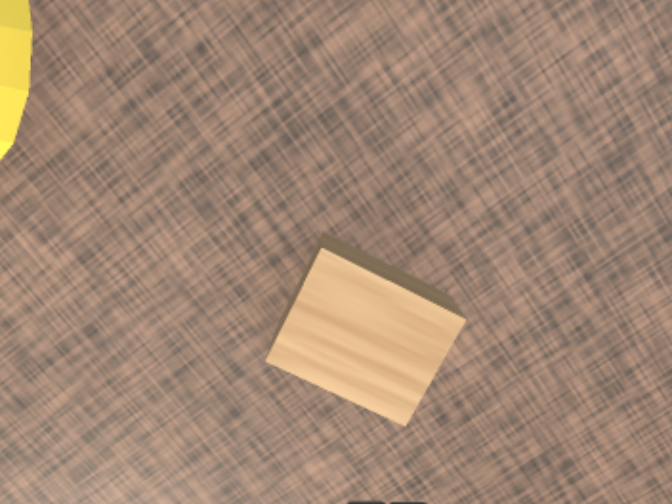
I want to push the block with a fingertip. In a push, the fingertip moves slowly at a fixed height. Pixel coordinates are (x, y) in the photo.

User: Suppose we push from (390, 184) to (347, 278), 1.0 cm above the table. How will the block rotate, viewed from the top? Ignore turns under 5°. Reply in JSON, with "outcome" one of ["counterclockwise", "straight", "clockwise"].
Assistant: {"outcome": "counterclockwise"}
